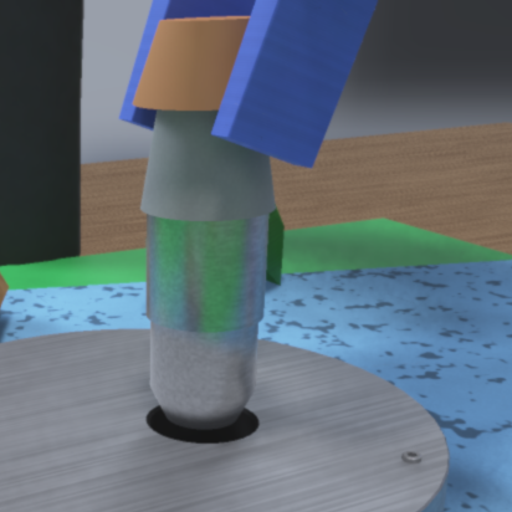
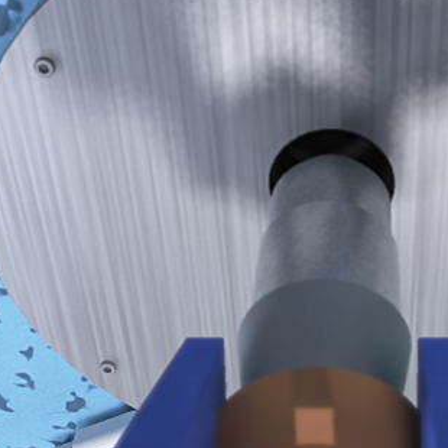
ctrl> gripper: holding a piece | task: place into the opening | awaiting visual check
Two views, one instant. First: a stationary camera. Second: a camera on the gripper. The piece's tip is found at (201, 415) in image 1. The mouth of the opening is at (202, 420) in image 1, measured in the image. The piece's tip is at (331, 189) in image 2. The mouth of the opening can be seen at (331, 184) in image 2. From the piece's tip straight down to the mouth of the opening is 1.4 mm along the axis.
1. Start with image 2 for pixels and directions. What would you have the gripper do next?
It's lined up and straight, so slide it straight in.
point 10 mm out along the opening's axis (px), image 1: (203, 381)
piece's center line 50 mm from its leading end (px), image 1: (207, 211)
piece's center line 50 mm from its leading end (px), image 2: (324, 343)
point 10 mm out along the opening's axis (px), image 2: (330, 210)
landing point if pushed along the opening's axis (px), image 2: (331, 185)
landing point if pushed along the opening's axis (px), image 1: (201, 420)
